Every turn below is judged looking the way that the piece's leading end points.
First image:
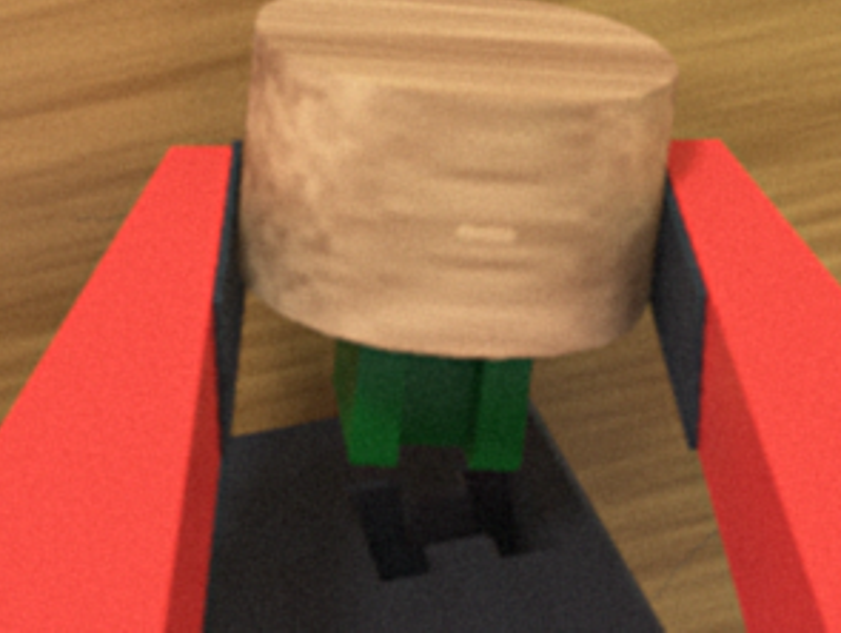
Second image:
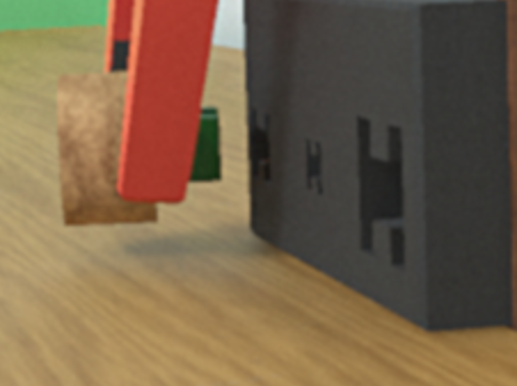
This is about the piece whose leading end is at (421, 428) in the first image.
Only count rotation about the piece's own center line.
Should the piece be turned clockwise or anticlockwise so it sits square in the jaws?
clockwise

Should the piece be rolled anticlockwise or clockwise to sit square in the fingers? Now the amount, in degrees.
clockwise, 6°

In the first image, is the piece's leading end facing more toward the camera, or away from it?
away
